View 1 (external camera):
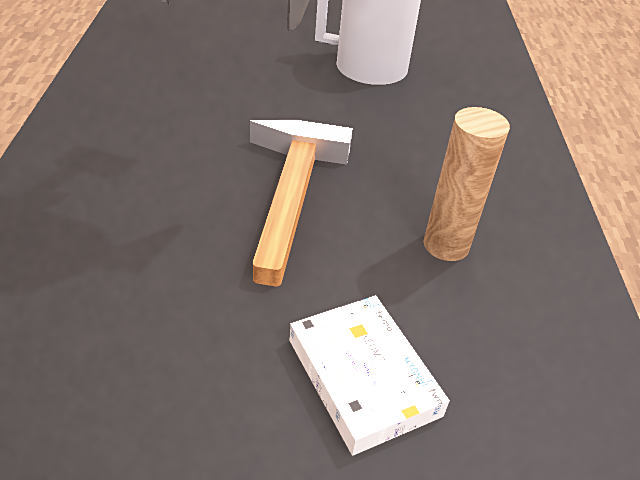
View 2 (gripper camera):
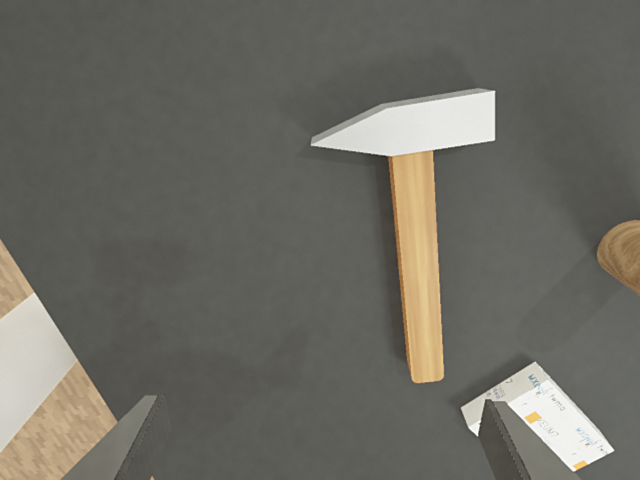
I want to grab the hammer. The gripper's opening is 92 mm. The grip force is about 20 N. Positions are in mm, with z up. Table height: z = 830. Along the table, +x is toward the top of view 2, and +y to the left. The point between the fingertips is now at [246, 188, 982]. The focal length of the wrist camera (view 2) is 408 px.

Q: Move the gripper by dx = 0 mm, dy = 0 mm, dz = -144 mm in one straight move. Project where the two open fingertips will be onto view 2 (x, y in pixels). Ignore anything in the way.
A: [251, 229] and [400, 230]

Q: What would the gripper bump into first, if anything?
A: The hammer
